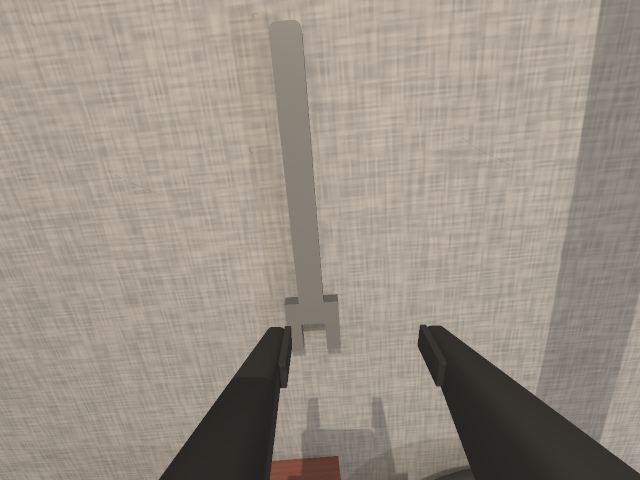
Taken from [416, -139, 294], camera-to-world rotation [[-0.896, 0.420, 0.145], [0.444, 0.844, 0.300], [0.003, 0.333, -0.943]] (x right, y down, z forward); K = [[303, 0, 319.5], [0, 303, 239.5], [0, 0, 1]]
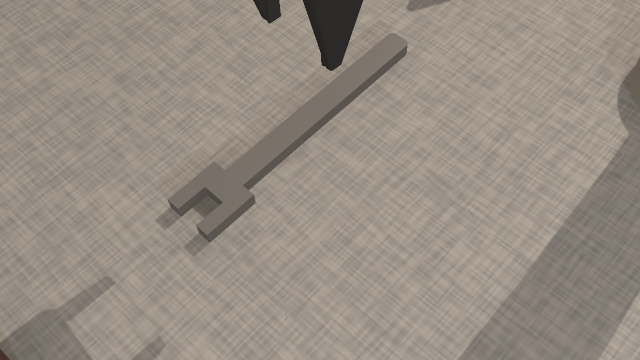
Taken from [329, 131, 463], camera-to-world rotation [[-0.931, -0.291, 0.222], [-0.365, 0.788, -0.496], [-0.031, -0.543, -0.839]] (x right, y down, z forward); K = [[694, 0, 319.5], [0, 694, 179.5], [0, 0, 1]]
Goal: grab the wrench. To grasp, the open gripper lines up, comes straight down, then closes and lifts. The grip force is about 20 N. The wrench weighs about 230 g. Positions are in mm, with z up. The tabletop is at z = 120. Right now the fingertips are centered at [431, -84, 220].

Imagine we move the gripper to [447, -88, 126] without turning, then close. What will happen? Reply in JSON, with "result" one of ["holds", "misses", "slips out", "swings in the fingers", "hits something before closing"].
{"result": "holds"}

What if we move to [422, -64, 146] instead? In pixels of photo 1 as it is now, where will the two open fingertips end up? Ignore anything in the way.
[336, 270] and [405, 269]

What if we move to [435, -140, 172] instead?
[226, 153] and [321, 152]
